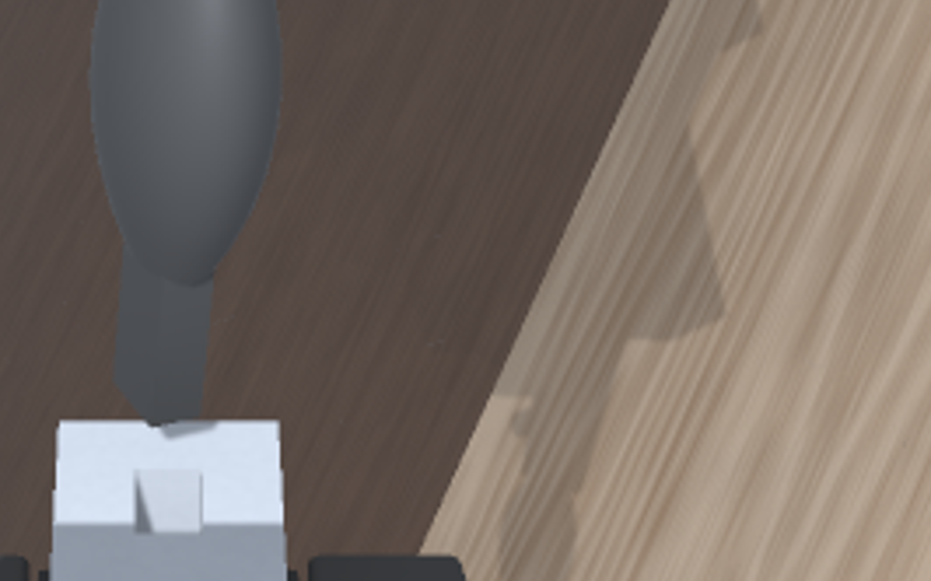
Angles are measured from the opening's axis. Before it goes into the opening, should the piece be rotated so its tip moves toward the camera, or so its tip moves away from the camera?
It should be rotated so its tip moves away from the camera.
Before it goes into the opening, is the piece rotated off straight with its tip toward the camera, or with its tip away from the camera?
It's rotated with its tip toward the camera.
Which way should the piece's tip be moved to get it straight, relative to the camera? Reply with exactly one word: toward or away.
away
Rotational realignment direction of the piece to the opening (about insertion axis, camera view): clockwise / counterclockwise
clockwise
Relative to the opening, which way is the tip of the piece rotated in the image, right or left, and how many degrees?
Left, 4 degrees
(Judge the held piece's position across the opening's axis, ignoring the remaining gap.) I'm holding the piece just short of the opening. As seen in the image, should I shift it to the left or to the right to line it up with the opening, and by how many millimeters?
To the right, 0.7 mm
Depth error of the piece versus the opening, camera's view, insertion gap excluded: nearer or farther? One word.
farther
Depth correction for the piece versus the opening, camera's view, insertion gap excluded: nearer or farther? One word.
nearer
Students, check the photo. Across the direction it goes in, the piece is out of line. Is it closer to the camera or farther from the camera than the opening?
Farther
